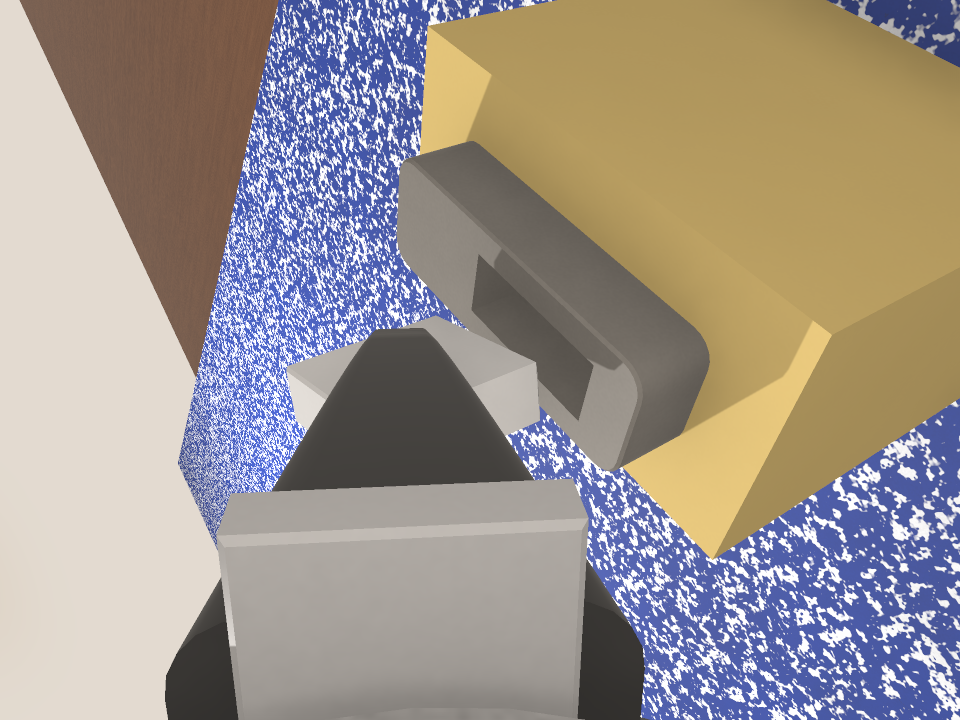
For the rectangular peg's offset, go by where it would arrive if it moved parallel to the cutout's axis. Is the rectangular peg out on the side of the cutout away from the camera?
Yes

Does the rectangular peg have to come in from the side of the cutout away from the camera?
Yes

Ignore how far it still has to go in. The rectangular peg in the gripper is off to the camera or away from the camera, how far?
Away from the camera, 6 mm.

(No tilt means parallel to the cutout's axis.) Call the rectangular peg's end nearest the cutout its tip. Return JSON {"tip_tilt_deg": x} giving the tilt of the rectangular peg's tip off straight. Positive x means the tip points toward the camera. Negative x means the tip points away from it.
{"tip_tilt_deg": -2}

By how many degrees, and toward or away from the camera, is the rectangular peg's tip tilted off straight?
2 degrees, away from the camera.

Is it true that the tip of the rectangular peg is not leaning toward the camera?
Yes

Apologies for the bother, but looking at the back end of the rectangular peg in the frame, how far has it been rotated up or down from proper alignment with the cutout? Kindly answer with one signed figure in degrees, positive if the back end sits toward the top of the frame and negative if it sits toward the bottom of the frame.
+2°

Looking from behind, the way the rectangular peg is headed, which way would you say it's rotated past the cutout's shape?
Counterclockwise.

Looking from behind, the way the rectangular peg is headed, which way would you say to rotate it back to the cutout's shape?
Clockwise.

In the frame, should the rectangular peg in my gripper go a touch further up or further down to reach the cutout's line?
up

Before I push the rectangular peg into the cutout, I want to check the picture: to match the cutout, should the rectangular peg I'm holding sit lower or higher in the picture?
higher
